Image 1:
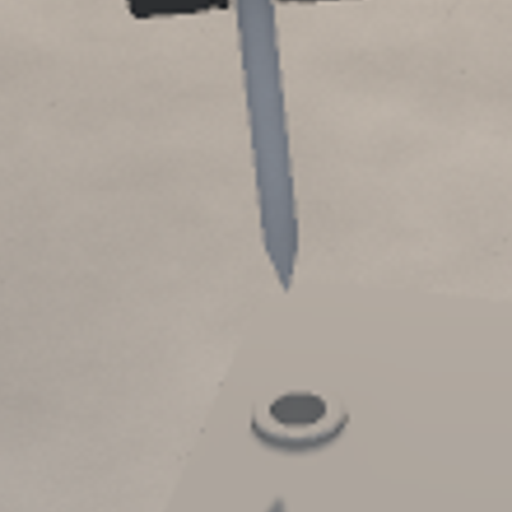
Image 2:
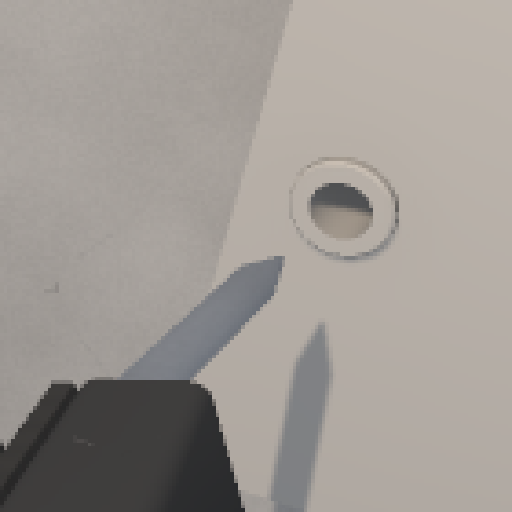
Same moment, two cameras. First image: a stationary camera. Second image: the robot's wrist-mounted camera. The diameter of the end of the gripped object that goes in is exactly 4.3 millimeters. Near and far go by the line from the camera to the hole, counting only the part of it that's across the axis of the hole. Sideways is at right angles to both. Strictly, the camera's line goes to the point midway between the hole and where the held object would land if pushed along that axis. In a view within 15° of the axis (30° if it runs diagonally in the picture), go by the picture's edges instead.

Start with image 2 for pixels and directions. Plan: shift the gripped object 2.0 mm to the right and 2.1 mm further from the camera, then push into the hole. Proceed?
Not yet. Tilt the gripped object's tail end 5° to the right and 2° further from the camera, pivoting on its leading end. Then make that move, and guide it straight in.
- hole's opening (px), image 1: (298, 409)
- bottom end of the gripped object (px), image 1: (286, 288)
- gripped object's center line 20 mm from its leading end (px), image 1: (269, 140)
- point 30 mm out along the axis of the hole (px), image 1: (286, 205)
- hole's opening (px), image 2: (341, 211)
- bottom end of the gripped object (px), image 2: (281, 258)
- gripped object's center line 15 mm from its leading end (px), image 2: (213, 323)
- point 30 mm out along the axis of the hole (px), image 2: (234, 355)
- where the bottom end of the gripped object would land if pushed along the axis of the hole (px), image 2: (335, 187)
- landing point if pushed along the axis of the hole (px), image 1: (293, 396)
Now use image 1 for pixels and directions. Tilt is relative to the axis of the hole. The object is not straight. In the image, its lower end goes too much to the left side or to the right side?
right
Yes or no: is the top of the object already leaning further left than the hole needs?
yes
